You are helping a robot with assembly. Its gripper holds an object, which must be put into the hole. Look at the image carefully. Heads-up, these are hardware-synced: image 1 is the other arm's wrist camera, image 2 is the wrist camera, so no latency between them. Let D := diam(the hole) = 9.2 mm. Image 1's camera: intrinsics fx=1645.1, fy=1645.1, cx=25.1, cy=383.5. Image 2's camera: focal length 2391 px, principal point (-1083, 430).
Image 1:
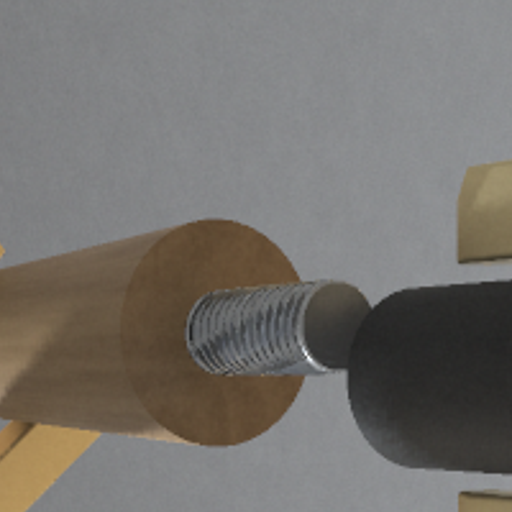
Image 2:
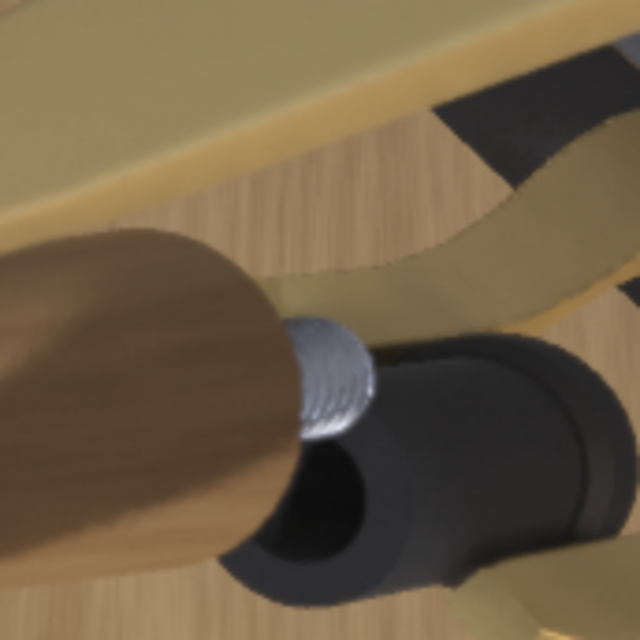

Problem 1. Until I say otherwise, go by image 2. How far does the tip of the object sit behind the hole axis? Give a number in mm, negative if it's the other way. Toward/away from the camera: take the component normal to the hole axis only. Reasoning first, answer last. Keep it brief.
Image 2: leading end at (316, 375), hole at (297, 495)
Image 1: leading end at (339, 326), hole at (419, 378)
Let g be the gap along the axis, d the offset away from image 2's camera, and s the offset downward in image 2
s ≈ -7.5 mm
In image 2 it looks -2.6 mm out along the axis: 0.55 g + 0.84 d + 0.03 s = -2.6
In image 1 it looks 6.4 mm out along the axis: 0.64 g - 0.65 d - 0.41 s = 6.4
Solving: g = 1.4 mm, d = -3.7 mm
Final answer: -3.7
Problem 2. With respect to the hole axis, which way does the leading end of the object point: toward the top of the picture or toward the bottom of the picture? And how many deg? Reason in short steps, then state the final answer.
Leading end at (316, 375)
20 mm back along its center line: (114, 403)
If it were straight, that would be at (114, 403)
The difference has a component of 0.0 px toward the bottom of the picture
At about 16.53 px/mm, that's 0.0 / 16.53 = 0.0 mm
Its tail end leans asin(0.0 / 20) = 0° that way
Final answer: 0 degrees
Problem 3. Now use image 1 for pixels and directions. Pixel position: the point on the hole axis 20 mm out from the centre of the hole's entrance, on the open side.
(279, 379)
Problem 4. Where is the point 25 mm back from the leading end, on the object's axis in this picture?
(177, 335)
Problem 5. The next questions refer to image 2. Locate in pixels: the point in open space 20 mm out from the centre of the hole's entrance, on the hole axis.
(100, 529)
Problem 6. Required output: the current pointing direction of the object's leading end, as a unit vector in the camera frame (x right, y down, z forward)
[0.88, -0.09, 0.46]
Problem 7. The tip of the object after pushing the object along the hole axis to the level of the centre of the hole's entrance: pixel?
(329, 373)
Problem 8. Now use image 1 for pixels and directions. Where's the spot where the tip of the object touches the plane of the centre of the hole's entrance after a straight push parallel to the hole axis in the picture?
(349, 325)
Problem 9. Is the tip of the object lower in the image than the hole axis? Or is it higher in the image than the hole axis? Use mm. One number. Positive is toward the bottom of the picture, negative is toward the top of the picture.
-4.5
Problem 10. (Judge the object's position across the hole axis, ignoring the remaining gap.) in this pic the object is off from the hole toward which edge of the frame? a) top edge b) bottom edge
a
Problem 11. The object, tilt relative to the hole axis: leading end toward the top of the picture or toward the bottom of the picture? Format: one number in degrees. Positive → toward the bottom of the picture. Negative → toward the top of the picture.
0
